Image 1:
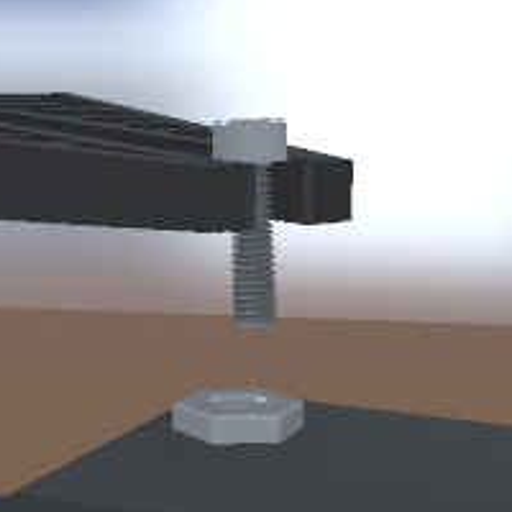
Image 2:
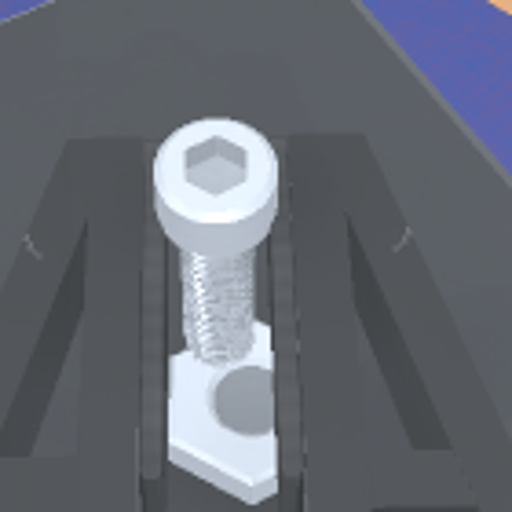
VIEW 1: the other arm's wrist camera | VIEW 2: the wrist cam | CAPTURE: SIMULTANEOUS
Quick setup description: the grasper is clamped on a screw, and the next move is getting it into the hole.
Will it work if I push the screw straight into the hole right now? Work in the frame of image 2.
No. Tilt the screw's tail end 4.8° farther from the camera, pivoting on its tip. Shift the screw 2.3 mm right. Then slide it straight in.
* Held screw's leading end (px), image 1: [255, 324]
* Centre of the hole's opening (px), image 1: [238, 401]
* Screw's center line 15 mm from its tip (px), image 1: [250, 181]
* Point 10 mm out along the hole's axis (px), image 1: [240, 308]
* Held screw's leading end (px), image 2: [219, 336]
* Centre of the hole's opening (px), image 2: [251, 395]
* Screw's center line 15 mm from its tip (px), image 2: [217, 221]
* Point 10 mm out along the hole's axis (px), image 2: [251, 316]
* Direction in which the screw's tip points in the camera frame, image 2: [0.02, 0.69, 0.72]
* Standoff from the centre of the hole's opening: 8.0 mm
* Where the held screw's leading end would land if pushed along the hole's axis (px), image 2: [220, 399]
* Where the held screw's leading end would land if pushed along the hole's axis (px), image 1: [253, 397]

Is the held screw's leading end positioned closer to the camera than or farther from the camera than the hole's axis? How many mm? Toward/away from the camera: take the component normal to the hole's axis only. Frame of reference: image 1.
1.6 mm farther

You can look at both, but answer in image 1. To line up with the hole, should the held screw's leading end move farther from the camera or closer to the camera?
Closer
